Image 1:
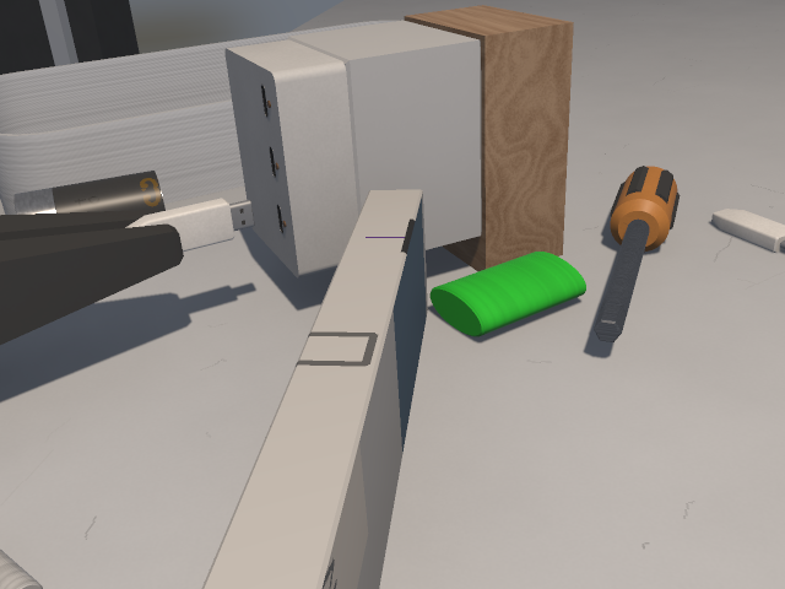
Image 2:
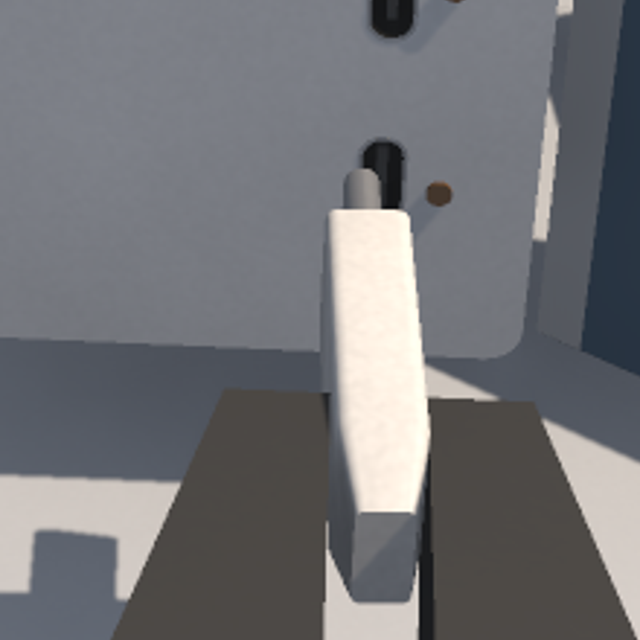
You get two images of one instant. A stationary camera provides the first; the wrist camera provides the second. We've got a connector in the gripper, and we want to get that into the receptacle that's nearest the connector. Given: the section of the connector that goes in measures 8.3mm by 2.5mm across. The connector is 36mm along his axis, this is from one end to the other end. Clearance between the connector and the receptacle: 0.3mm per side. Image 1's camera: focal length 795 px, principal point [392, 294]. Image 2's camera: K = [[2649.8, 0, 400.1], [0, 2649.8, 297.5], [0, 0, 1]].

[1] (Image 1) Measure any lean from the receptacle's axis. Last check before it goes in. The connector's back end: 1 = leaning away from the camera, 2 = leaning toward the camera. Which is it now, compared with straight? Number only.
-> 2
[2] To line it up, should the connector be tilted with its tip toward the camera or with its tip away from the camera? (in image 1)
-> Tilt it 3° with its tip toward the camera.
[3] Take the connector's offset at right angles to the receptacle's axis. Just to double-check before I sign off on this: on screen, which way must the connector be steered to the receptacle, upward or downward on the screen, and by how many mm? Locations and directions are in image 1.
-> Downward, 4 mm
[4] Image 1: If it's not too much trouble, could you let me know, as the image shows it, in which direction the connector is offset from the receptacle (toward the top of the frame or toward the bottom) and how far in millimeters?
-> Toward the top of the frame, 4 mm
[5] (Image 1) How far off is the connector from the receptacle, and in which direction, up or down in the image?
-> 4 mm up
